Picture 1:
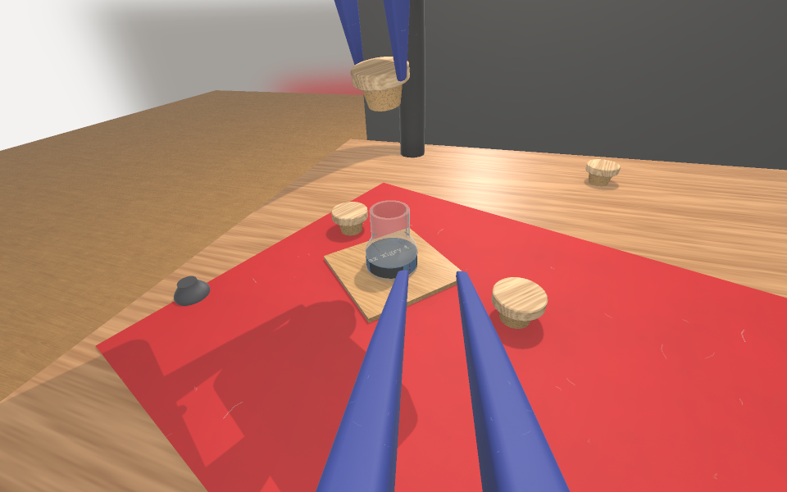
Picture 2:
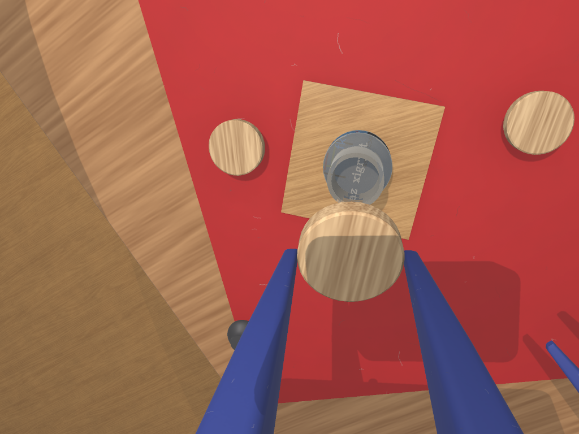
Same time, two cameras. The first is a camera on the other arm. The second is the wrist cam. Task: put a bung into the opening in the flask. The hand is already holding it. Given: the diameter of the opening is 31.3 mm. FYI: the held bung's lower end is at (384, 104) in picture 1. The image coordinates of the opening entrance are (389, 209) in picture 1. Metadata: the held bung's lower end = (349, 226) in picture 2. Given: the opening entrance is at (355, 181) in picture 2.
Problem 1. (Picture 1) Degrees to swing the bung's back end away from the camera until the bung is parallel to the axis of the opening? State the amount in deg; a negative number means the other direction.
9
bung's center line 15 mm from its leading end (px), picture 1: (381, 84)
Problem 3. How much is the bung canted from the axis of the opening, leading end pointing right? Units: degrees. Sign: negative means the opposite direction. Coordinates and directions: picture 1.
5
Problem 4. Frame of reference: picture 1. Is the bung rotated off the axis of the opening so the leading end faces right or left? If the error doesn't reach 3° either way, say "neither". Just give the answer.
right
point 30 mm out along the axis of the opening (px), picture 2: (353, 192)
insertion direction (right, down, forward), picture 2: [0.15, -0.30, 0.94]
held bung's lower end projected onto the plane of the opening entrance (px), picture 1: (389, 209)
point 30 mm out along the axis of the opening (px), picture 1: (388, 179)
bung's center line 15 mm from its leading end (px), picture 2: (349, 243)
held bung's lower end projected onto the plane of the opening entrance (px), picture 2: (355, 181)
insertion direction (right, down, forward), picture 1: [0.04, 0.83, 0.56]
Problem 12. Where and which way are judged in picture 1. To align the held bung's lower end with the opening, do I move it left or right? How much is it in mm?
0.1 mm right
